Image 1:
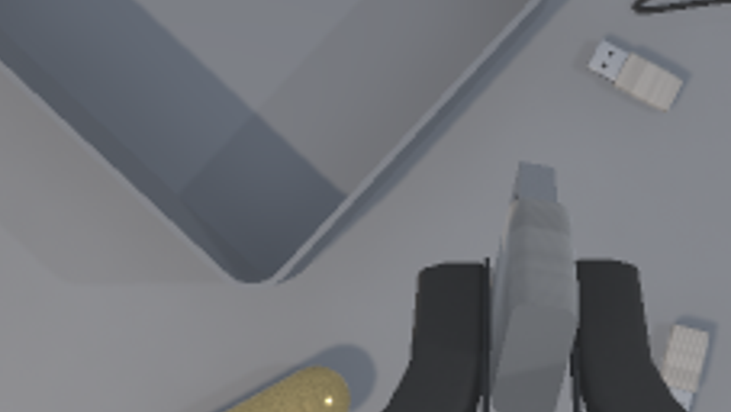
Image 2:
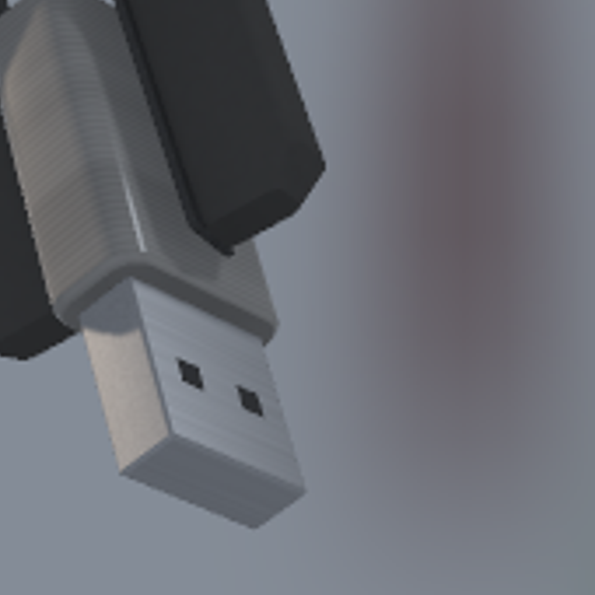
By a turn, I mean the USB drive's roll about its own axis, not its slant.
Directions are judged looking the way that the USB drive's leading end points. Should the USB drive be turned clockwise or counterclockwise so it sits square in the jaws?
counterclockwise
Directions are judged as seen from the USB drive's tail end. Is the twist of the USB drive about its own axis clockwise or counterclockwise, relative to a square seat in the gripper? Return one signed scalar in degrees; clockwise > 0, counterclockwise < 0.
+13.2
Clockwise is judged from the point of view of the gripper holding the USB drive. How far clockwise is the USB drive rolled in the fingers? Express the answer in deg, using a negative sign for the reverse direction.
+13.2
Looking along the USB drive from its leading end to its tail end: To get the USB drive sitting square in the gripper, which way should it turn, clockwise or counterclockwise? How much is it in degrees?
clockwise, 13.2°
